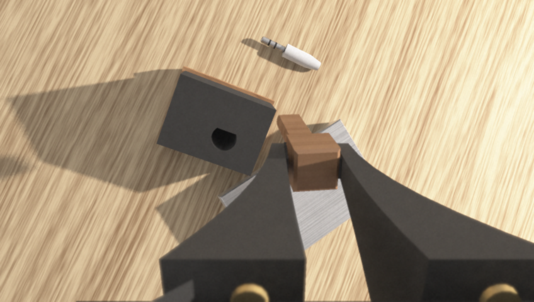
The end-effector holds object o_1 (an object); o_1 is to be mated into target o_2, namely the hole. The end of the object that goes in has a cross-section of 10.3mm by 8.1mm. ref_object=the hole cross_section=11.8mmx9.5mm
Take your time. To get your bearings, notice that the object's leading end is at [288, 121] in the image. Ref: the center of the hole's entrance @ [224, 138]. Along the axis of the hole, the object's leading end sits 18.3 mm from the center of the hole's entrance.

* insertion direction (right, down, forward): [-0.10, -0.24, 0.97]
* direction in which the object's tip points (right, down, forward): [-0.13, -0.38, 0.92]
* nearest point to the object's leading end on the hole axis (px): [224, 147]
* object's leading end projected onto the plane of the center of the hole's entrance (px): [282, 114]
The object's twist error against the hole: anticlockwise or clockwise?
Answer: The twist error is anticlockwise.
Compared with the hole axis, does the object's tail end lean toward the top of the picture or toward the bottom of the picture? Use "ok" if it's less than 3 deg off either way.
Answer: down
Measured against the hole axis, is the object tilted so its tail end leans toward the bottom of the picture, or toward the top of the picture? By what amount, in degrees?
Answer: down, 9 deg
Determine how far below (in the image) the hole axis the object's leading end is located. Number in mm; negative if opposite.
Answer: -10.8
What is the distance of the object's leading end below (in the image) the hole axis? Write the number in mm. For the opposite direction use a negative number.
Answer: -10.8
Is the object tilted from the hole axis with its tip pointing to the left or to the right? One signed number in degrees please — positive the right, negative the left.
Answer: -2
